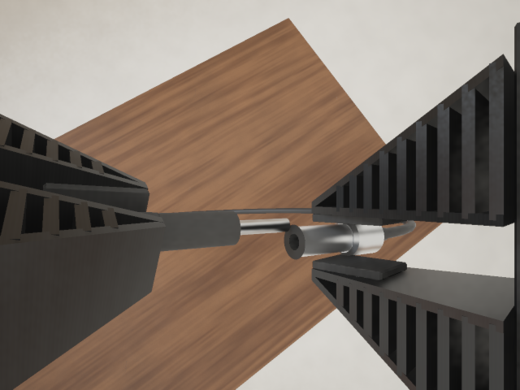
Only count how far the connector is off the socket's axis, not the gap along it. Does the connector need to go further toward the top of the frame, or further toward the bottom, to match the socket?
Further toward the bottom
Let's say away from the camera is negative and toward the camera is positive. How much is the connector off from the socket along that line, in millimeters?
-2.2 mm
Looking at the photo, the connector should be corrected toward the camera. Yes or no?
Yes
